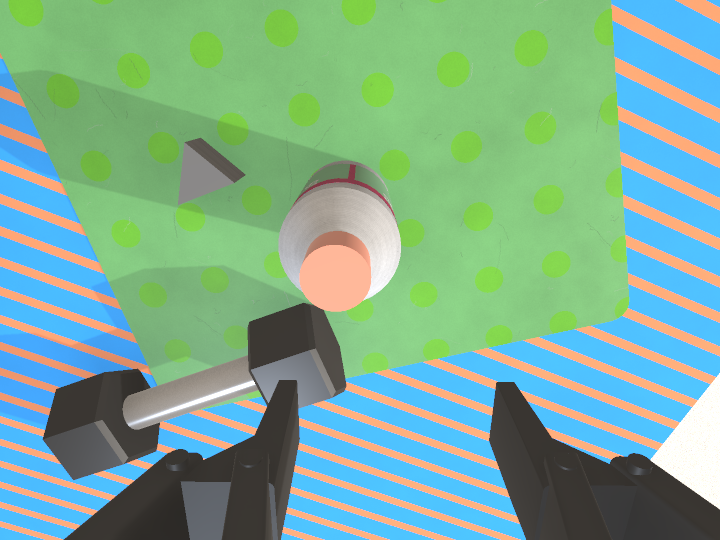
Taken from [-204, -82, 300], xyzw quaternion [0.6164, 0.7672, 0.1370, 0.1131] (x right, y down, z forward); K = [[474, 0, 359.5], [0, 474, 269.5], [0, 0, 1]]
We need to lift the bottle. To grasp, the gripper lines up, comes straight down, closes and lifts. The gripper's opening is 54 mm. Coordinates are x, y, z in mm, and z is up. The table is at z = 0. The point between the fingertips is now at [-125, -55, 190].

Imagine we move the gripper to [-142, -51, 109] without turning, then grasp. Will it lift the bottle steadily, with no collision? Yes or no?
No

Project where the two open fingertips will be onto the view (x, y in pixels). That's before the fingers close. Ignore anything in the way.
[338, 260] and [464, 261]
